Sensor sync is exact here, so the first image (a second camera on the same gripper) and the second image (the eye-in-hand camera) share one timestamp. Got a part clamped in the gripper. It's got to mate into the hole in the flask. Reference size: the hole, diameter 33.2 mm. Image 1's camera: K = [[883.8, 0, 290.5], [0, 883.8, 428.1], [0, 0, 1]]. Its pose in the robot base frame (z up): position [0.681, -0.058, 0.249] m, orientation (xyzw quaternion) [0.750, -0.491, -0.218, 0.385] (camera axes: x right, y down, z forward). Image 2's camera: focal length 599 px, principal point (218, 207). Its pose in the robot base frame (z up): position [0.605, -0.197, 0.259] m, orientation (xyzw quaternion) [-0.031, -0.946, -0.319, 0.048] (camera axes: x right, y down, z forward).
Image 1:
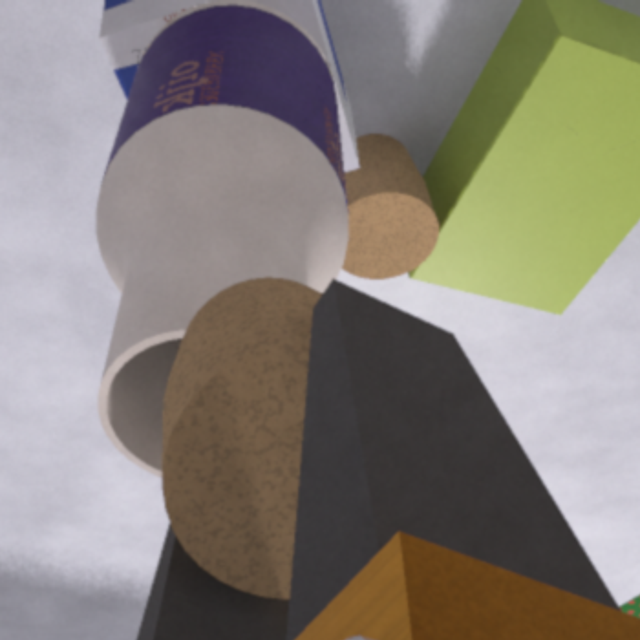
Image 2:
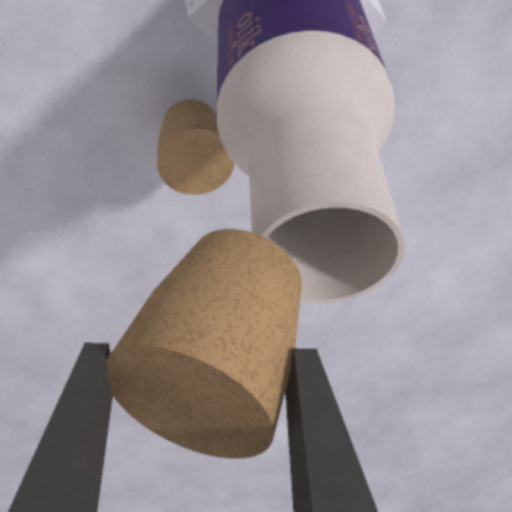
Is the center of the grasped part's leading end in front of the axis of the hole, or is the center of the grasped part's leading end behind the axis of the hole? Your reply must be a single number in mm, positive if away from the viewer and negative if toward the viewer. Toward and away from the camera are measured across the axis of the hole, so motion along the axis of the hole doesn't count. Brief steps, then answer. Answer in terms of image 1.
Image 1: leading end at (266, 361), hole at (204, 414)
Image 2: leading end at (246, 272), hole at (328, 257)
Let g be the gap along the axis, d the offset away from image 1's camera, and s the offset to the right in image 1
s ≈ 9.2 mm
In image 1 it looks -8.9 mm out along the axis: 0.68 g + 0.73 d - 0.03 s = -8.9
In image 2 it looks -19.0 mm across the axis (right is positive): 0.99 d - 0.12 s = -19.0
Solving: g = 6.7 mm, d = -18.1 mm
Final answer: -18.1
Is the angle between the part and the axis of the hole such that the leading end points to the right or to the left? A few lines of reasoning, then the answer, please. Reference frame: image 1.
Leading end at (266, 361)
20 mm back along its center line: (289, 417)
If it were straight, that would be at (263, 455)
The difference has a component of 21.7 px to the right
At about 7.49 px/mm, that's 21.7 / 7.49 = 2.9 mm
Its tail end leans asin(2.9 / 20) = 8° that way, so its leading end points to the left
Final answer: left
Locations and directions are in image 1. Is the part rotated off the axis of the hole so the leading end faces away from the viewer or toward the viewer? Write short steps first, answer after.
Leading end at (266, 361)
20 mm back along its center line: (289, 417)
If it were straight, that would be at (263, 455)
The difference has a component of 33.6 px toward the viewer
At about 5.4 px/mm, that's 33.6 / 5.4 = 6.2 mm
Its tail end leans asin(6.2 / 20) = 18° that way, so its leading end points away from the viewer
Final answer: away
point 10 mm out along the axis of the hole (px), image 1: (200, 456)
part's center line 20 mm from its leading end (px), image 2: (215, 339)
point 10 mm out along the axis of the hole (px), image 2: (333, 289)
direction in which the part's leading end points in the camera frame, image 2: [0.35, -0.63, 0.70]
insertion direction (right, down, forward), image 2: [0.01, -0.69, 0.72]
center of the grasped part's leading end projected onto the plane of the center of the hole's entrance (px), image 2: (245, 250)
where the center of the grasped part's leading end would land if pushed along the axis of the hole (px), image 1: (266, 334)
